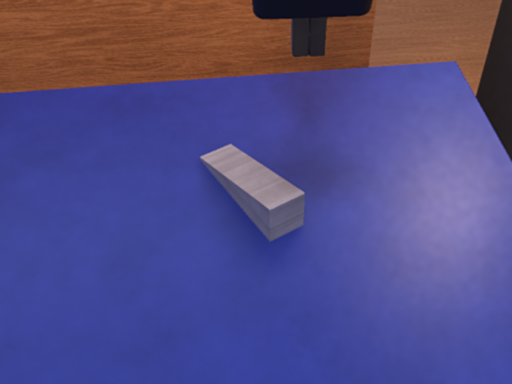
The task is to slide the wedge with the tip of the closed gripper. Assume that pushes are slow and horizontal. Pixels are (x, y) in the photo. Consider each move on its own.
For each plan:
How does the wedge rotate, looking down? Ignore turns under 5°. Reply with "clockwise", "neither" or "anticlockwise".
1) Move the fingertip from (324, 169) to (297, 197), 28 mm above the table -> clockwise
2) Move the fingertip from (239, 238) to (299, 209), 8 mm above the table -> anticlockwise
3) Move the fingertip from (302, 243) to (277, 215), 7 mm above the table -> neither
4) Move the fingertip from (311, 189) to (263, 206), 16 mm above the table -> clockwise
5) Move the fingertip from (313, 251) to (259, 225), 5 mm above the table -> clockwise
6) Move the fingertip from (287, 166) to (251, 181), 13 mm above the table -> anticlockwise
